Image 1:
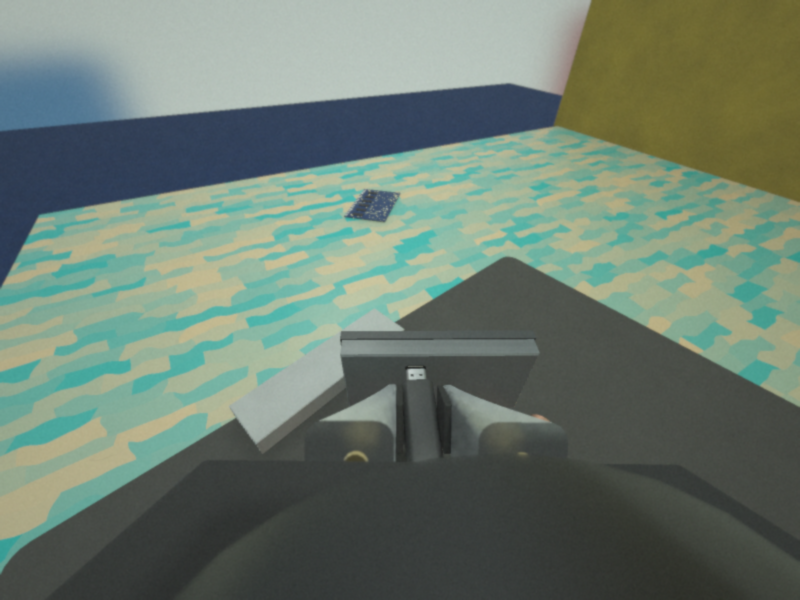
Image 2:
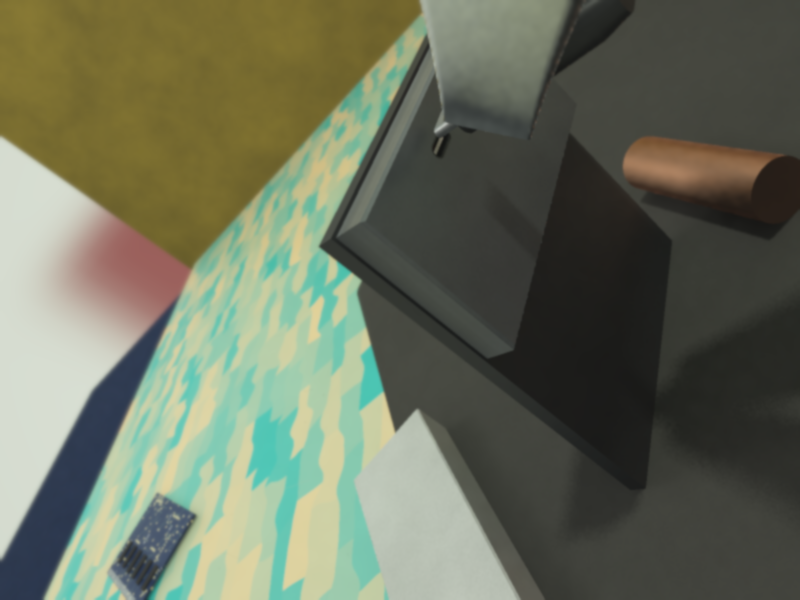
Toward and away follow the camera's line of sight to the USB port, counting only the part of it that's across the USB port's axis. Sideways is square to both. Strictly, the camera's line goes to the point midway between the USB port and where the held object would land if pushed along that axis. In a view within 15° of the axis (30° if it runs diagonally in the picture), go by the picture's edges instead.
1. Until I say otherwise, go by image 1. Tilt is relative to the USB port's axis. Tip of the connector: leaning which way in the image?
Left
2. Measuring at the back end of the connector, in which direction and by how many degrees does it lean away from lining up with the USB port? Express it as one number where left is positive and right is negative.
-2°
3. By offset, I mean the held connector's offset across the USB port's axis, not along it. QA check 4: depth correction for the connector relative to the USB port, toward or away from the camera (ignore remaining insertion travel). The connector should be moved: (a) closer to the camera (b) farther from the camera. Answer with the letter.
b
